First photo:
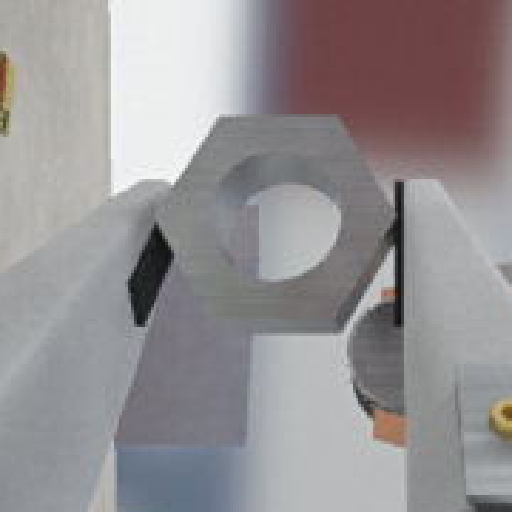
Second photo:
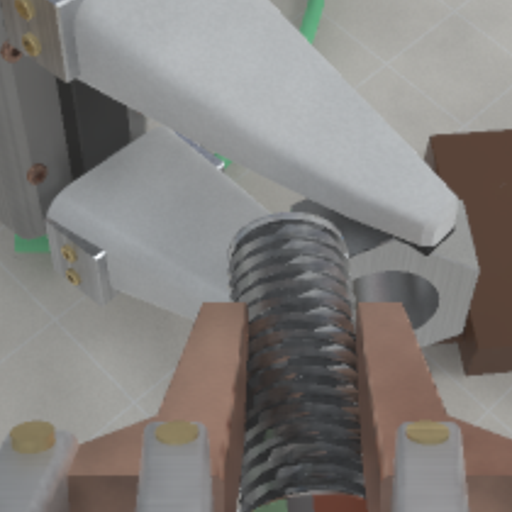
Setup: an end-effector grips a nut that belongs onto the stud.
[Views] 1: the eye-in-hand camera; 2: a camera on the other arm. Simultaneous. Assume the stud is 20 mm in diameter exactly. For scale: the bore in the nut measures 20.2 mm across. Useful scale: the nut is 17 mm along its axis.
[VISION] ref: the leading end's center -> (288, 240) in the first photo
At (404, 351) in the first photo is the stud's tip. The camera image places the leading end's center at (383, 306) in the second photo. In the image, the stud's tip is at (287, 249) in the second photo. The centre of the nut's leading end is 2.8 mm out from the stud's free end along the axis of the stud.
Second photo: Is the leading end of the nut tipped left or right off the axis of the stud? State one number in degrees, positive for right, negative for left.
0
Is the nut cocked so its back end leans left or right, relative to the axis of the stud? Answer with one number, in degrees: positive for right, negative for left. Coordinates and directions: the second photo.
0
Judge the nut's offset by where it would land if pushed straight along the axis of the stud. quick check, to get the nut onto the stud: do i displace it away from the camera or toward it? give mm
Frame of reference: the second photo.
toward the camera, 22.4 mm
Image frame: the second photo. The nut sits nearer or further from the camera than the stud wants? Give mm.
Further, 22.4 mm.
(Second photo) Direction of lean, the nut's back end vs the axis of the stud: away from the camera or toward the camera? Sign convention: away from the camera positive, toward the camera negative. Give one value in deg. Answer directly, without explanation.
0
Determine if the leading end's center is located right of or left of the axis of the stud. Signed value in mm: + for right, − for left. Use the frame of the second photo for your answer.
15.2
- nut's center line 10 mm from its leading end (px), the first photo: (280, 226)
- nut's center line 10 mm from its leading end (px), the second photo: (377, 264)
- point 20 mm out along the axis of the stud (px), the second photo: (279, 163)
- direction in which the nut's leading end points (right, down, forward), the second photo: [0.08, 0.77, -0.64]
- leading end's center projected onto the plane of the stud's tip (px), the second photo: (385, 318)
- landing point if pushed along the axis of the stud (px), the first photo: (290, 244)
